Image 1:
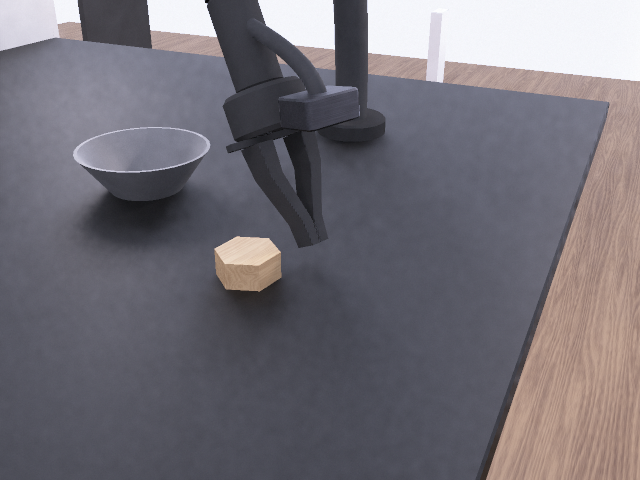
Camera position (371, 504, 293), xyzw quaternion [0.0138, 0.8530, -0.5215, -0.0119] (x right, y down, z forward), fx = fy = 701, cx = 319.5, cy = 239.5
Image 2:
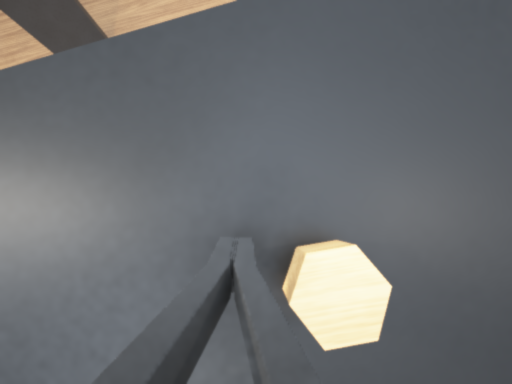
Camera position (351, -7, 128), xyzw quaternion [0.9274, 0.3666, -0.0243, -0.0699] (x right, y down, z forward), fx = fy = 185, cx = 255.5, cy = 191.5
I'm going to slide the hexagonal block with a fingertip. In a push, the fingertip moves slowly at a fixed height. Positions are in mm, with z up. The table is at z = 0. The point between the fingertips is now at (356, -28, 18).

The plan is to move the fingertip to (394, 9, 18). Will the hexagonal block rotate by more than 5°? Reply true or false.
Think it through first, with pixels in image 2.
The push goes from (236, 253) to (328, 251).
In image 2, it goes mostly right.
The center of mass is at (331, 287). Projected to the push's height, it's at (335, 291).
The push's line passes above the center of mass.
Pushing right, above the center of mass, turns it clockwise.
Answer: true
